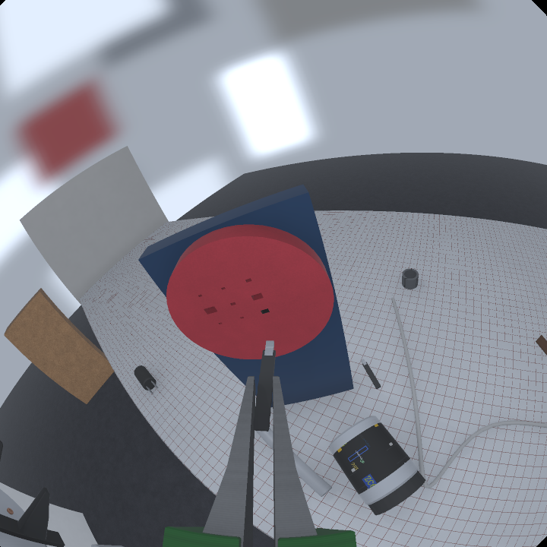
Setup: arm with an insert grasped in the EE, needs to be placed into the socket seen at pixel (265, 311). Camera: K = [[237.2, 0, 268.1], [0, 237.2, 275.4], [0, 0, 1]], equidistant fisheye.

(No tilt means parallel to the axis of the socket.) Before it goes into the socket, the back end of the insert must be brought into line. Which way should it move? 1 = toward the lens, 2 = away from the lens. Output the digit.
1
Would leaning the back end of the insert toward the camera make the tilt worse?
No
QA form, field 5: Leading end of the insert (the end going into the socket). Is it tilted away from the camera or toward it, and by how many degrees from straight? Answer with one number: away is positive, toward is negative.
-1.8°
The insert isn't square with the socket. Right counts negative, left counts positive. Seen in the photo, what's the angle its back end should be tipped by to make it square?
-7.1°
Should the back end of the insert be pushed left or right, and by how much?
Right, 7.1°
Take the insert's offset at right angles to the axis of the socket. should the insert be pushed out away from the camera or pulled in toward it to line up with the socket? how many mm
pushed out away from the camera, 6.1 mm
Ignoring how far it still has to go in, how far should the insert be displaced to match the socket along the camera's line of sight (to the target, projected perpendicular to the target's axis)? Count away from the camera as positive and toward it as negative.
+6.1 mm
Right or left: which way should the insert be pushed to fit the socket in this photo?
It should be pushed to the left.
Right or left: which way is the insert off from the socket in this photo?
It's off to the right.
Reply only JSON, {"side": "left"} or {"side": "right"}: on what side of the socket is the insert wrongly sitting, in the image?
{"side": "right"}
